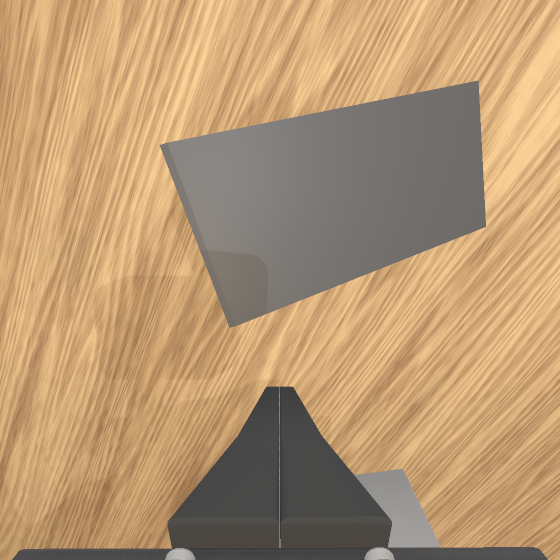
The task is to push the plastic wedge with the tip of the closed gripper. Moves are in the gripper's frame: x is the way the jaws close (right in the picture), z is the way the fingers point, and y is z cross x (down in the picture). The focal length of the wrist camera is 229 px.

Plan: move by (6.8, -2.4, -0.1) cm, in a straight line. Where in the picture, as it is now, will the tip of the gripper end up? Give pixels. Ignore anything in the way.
(446, 341)

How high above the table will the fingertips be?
1.3 cm

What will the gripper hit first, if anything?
Nothing

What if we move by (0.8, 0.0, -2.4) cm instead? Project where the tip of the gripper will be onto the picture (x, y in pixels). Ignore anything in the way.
(302, 442)

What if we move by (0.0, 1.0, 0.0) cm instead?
(279, 409)

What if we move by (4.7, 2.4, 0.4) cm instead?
(377, 424)

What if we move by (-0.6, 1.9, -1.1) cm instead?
(264, 446)

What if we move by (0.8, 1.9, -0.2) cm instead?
(297, 428)
